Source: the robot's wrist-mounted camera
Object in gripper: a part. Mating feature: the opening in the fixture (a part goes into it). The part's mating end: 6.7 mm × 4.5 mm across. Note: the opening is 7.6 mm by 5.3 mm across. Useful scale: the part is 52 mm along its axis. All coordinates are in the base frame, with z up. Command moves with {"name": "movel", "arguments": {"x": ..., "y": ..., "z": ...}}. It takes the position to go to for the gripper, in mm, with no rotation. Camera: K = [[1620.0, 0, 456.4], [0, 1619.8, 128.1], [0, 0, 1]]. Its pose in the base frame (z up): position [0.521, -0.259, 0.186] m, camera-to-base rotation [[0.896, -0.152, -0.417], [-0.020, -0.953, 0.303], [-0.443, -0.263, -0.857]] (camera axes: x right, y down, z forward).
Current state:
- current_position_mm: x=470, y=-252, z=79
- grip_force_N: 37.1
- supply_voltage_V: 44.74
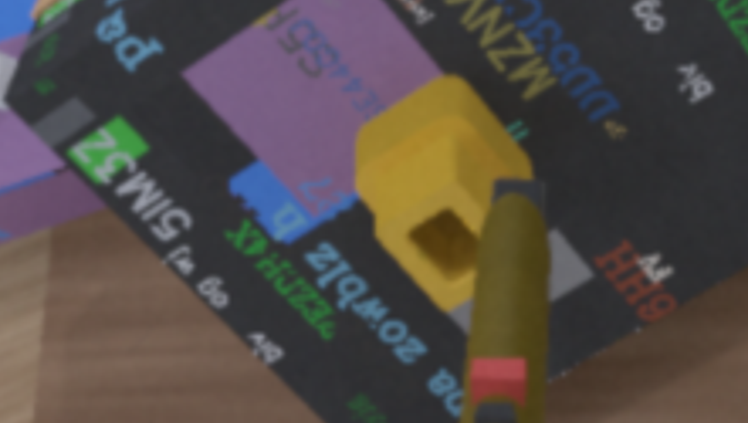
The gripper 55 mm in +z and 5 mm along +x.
{"name": "movel", "arguments": {"x": 475, "y": -252, "z": 134}}
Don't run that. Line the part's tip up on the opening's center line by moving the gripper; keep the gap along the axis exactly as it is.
{"name": "movel", "arguments": {"x": 462, "y": -258, "z": 76}}
